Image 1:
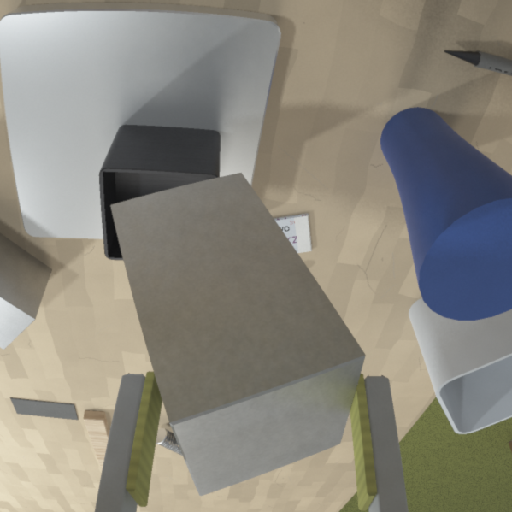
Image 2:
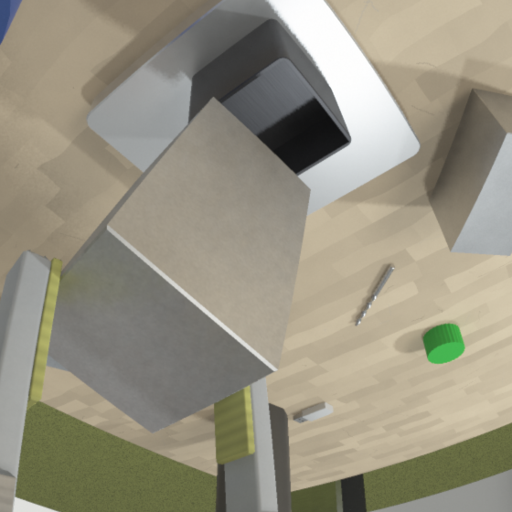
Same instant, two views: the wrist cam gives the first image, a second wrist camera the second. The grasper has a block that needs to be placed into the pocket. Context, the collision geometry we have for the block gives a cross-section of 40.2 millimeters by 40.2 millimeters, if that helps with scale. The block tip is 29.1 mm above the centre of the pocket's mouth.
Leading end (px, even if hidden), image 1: (184, 238)
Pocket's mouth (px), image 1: (157, 219)
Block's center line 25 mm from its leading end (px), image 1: (206, 289)
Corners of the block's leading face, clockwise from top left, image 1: (112, 205), (239, 173), (244, 267), (138, 297)
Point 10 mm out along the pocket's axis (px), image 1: (154, 235)
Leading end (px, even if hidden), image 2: (220, 183)
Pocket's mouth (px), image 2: (271, 133)
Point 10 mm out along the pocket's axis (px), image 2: (274, 148)
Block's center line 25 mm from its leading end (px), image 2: (199, 223)
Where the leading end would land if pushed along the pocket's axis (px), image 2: (219, 133)
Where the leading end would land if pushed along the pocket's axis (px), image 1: (189, 190)
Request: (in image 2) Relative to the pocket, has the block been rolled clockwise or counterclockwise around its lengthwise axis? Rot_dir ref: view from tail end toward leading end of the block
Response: Counterclockwise
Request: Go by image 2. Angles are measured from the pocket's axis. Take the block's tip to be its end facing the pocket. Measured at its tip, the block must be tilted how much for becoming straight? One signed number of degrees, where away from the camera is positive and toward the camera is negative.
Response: -13.2°
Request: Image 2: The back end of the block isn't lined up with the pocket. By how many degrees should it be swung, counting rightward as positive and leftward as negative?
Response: +11.8°
